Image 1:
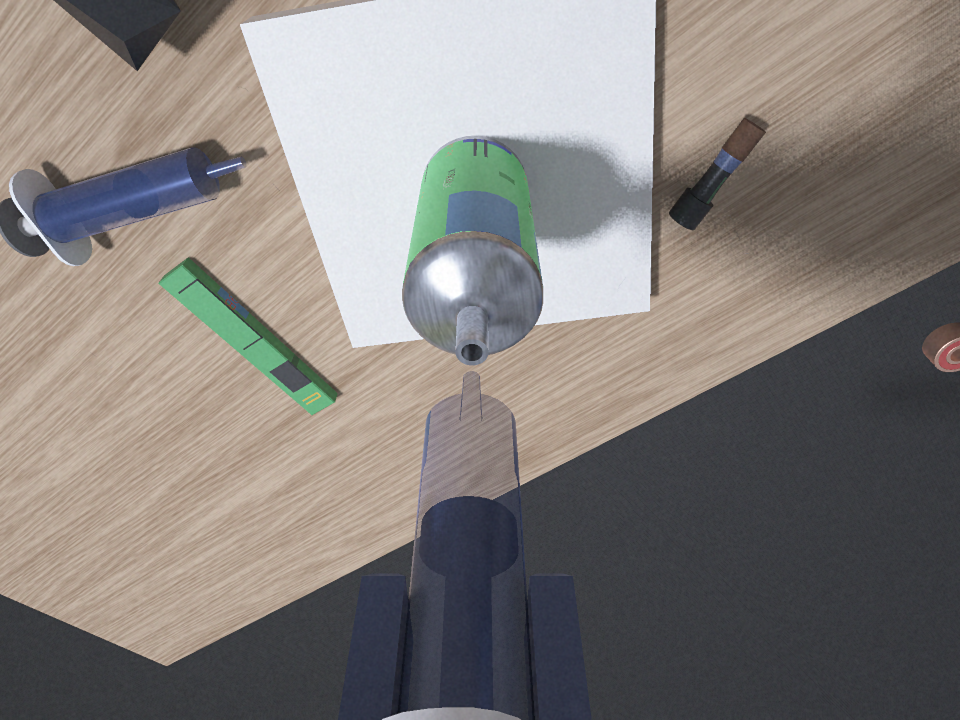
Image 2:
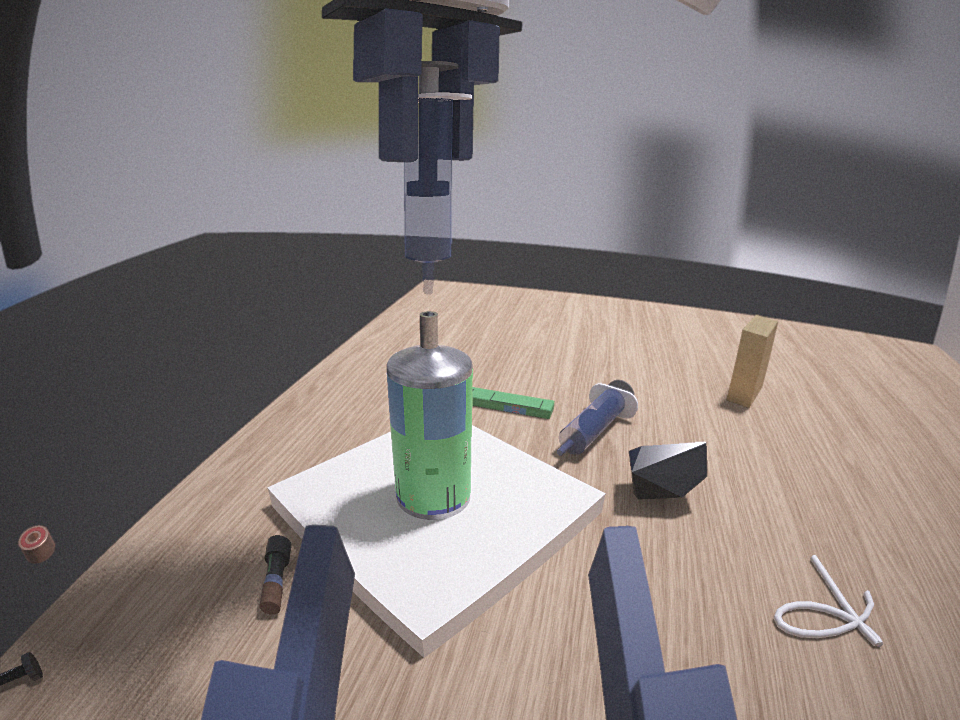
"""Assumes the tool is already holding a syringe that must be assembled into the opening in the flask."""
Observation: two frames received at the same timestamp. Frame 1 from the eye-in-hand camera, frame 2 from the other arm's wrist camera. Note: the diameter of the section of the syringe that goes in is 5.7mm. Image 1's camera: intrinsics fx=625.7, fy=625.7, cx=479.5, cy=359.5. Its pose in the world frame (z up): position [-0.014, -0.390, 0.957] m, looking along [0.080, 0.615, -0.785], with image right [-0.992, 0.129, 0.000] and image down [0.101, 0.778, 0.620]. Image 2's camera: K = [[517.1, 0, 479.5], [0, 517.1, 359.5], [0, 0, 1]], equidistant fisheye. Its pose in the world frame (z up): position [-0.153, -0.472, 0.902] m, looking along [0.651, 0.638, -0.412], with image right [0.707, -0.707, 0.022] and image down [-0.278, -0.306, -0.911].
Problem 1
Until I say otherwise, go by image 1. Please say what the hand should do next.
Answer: It's lined up and straight, so push it straight in.

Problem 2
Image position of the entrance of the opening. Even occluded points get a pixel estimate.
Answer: (472, 352)

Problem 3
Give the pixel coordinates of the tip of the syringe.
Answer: (471, 377)

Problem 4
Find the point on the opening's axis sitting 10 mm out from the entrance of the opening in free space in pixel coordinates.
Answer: (471, 375)

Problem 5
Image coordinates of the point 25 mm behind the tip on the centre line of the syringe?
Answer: (470, 445)

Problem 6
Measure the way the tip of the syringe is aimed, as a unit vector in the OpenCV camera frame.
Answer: [0.00, -0.62, 0.78]

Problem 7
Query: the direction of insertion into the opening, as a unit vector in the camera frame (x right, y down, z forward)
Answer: [0.00, -0.62, 0.78]

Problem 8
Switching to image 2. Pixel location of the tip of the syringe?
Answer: (428, 293)

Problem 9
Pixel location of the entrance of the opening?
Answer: (428, 314)

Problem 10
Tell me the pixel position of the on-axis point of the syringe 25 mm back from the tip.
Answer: (428, 243)

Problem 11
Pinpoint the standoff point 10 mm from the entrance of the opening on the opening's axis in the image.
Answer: (428, 295)

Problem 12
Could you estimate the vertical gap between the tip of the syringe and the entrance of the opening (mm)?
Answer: 11.0

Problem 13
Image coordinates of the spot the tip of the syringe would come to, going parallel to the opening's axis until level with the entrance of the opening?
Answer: (428, 314)

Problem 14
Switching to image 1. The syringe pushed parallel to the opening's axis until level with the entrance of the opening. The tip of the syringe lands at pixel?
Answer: (472, 352)
